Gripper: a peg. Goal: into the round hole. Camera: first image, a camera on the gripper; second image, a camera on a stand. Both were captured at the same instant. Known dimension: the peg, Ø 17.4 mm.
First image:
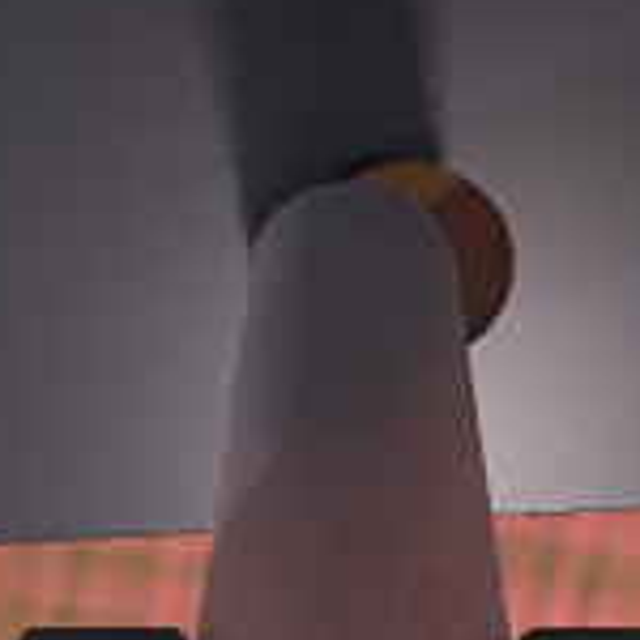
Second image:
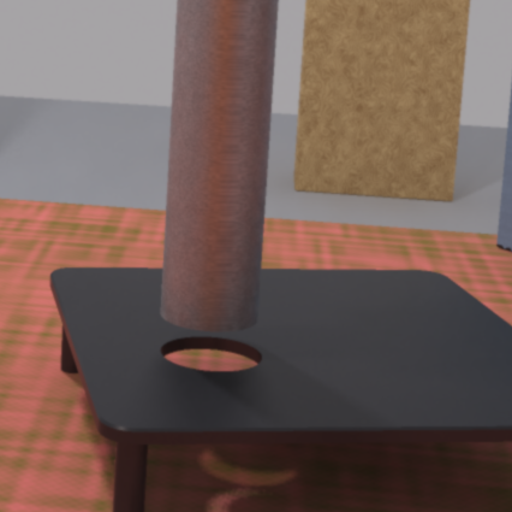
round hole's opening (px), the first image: [409, 265]
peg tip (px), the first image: [352, 282]
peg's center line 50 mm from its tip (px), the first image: [353, 515]
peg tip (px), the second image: [209, 316]
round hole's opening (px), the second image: [211, 353]
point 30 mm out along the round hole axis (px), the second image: [221, 186]
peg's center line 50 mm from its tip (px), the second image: [225, 37]
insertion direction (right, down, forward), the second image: [-0.04, 0.99, 0.16]
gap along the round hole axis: 5.2 mm
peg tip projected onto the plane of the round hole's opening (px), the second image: [207, 344]
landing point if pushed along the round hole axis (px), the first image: [352, 264]
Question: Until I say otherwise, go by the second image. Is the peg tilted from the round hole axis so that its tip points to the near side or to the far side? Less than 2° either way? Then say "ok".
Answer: ok
